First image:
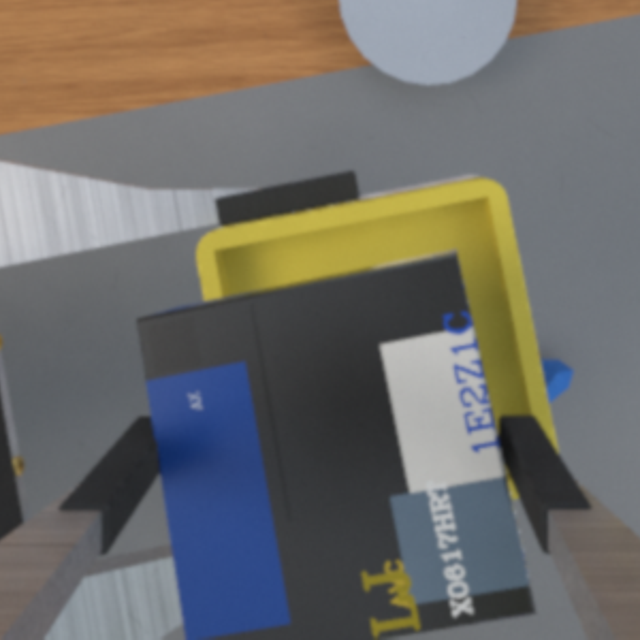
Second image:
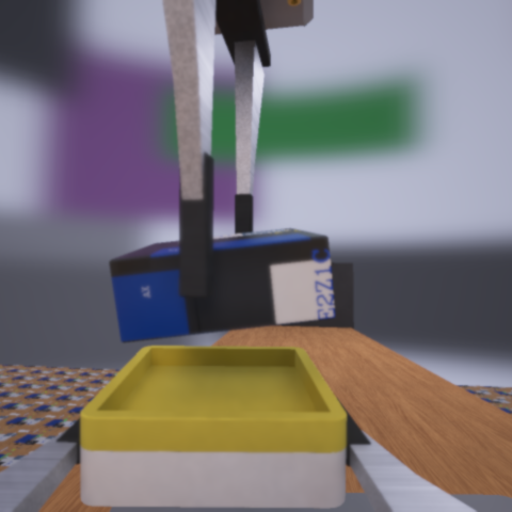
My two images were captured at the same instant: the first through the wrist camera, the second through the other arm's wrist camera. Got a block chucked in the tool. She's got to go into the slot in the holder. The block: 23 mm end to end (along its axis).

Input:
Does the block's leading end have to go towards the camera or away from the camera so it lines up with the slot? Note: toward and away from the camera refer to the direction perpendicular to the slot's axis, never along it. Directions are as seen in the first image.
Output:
towards
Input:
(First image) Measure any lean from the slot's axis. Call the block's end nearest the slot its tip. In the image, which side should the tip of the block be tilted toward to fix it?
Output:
Left
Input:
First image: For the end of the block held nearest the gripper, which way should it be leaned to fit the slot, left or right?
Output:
right
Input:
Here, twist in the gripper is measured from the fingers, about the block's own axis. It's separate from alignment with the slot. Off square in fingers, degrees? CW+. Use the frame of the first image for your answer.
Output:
-12°
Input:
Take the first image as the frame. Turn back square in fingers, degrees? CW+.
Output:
+12°
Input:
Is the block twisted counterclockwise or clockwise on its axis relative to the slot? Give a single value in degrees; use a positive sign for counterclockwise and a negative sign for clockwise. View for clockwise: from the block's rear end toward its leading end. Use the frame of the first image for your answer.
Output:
1
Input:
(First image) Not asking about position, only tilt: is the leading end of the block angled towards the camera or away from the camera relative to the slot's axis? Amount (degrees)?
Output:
away, 5°
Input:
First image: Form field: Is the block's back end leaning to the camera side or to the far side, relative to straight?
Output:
The back end leans 5° to the camera side.
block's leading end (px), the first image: (345, 423)
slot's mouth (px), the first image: (378, 361)
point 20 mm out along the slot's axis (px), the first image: (379, 389)
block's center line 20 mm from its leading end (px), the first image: (327, 454)
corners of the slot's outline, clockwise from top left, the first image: (213, 250), (488, 196), (544, 474), (266, 529)
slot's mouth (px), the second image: (219, 372)
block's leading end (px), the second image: (229, 305)
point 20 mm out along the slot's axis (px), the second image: (220, 318)
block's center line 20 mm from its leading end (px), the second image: (222, 248)
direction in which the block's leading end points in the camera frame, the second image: [0.11, 0.99, 0.11]
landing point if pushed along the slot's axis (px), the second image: (228, 379)
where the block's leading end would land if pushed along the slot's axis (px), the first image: (348, 382)
